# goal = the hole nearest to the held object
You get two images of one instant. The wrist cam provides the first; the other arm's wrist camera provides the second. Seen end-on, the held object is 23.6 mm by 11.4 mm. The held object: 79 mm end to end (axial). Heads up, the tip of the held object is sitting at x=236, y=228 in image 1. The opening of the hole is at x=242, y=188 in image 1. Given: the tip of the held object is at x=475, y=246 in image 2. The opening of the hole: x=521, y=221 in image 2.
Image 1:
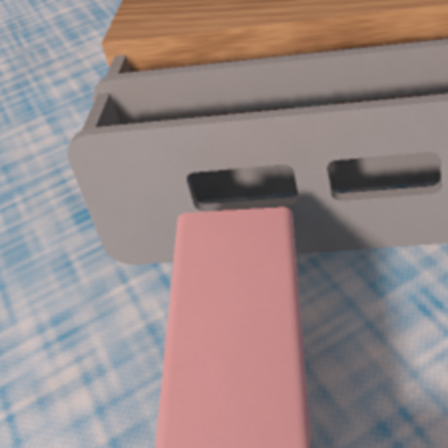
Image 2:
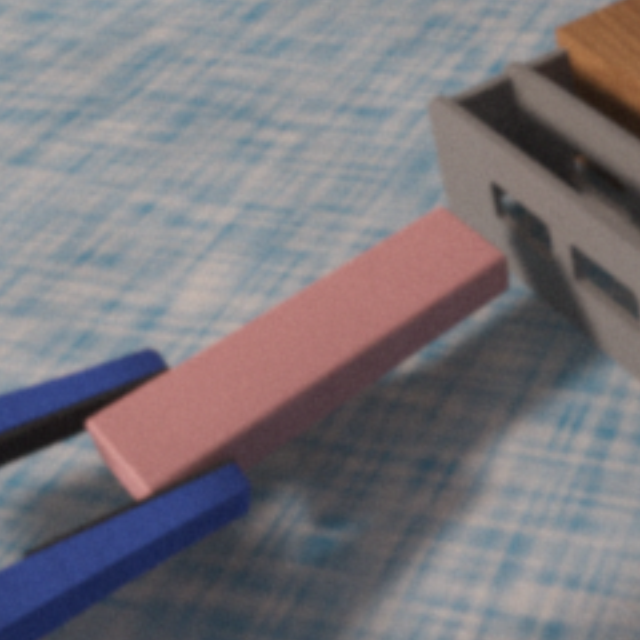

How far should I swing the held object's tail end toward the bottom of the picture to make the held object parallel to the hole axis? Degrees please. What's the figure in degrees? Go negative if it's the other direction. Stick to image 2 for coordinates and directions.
-4
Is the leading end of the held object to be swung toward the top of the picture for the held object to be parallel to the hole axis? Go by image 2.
no
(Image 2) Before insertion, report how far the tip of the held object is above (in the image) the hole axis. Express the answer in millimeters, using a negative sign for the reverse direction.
0.1
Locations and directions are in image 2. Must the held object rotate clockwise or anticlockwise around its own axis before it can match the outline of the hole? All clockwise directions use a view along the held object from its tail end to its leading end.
anticlockwise
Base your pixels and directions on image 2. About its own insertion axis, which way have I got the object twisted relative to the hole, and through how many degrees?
Clockwise, through 7 degrees.
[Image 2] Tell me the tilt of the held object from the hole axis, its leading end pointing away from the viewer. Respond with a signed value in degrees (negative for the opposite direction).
4
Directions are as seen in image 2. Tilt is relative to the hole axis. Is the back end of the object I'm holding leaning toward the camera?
Yes.
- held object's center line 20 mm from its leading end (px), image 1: x=235, y=305
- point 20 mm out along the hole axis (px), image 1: x=232, y=257
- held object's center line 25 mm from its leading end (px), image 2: x=378, y=309
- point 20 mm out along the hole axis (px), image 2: x=444, y=264
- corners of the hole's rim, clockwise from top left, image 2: x=489, y=178, x=549, y=225, x=555, y=266, x=496, y=218
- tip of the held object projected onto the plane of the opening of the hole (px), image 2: x=521, y=221
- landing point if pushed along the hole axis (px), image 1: x=242, y=188
